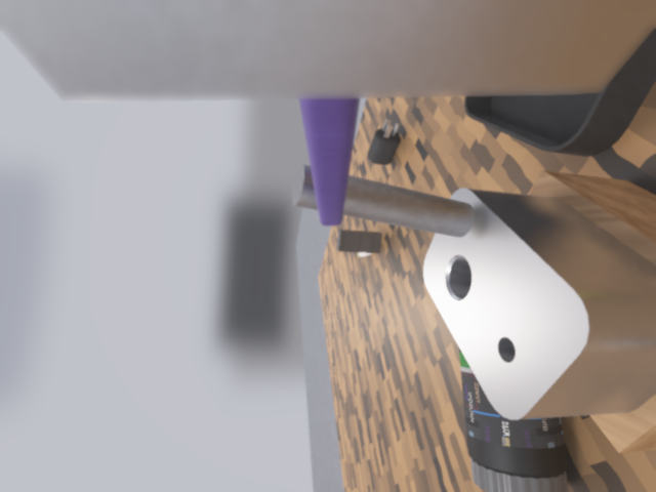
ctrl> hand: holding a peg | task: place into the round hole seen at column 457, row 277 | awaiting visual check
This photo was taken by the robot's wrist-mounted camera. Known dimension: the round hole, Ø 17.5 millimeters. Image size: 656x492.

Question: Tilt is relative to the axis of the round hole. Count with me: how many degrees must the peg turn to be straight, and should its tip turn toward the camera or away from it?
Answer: 7 degrees, toward the camera.
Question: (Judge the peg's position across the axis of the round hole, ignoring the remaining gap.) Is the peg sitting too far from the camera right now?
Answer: No
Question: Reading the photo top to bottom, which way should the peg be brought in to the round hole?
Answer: Toward the bottom
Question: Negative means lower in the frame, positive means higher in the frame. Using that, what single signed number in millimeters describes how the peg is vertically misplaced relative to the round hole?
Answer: +24.6 mm
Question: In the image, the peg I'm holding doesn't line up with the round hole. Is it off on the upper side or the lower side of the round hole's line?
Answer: upper
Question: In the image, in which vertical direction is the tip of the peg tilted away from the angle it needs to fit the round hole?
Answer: Down
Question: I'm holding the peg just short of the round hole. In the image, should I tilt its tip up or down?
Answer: Up
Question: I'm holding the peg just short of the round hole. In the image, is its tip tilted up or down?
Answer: Down
